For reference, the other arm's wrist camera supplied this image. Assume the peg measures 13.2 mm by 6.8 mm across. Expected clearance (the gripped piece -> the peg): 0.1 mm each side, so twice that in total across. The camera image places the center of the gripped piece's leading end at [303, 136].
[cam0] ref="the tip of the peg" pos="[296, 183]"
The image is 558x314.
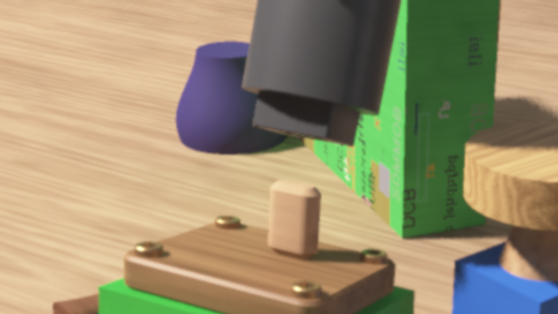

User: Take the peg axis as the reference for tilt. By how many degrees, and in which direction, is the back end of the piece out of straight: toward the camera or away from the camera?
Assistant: 13°, away from the camera

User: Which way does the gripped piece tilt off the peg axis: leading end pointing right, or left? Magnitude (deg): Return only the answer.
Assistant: left, 8°

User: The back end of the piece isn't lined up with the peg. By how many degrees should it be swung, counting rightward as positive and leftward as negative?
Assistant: -8°

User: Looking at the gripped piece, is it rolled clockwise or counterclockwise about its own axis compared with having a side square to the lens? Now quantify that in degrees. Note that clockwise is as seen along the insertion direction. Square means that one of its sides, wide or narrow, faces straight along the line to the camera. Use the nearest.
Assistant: clockwise, 30°

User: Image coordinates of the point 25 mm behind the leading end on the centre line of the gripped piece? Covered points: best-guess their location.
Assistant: [323, 30]

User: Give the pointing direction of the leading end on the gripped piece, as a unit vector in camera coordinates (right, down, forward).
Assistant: [-0.20, 0.97, 0.15]

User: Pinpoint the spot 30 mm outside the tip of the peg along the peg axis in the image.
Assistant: [303, 55]

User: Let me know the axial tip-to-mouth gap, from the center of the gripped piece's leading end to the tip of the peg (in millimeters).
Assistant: 11 mm

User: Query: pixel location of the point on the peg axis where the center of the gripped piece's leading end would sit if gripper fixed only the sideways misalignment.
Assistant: [298, 137]

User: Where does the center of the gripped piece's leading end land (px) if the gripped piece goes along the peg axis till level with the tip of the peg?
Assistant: [301, 182]

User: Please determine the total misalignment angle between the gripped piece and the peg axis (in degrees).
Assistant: 15°
